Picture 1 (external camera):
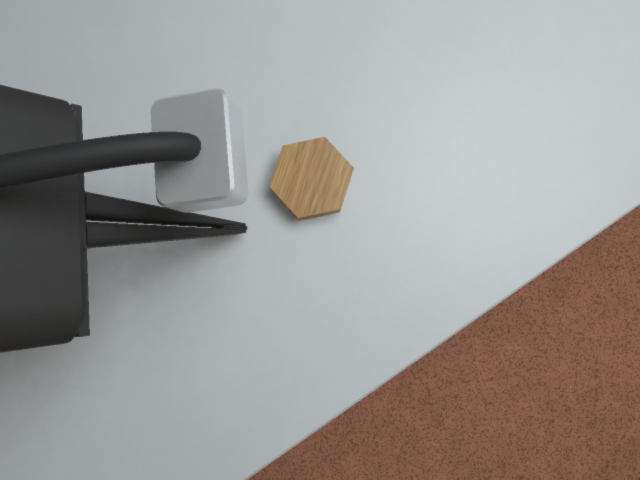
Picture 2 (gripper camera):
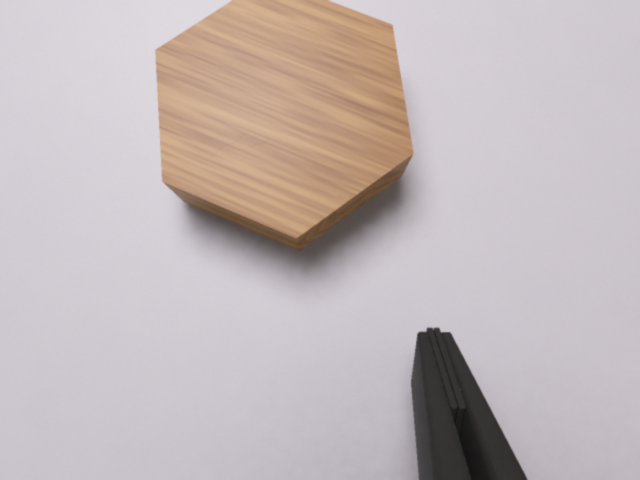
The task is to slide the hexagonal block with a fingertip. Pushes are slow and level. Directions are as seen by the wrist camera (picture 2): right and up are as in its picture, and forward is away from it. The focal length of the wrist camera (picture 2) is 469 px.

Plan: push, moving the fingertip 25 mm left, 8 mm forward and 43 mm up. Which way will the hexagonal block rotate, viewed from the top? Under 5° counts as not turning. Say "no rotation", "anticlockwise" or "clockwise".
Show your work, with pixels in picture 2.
The push goes from (428, 353) to (317, 169).
In picture 2, it goes mostly up.
The center of mass is at (284, 116).
The push's line passes through the center of mass.
Pushing up, through the center of mass, slides it with almost no turn.
Answer: no rotation
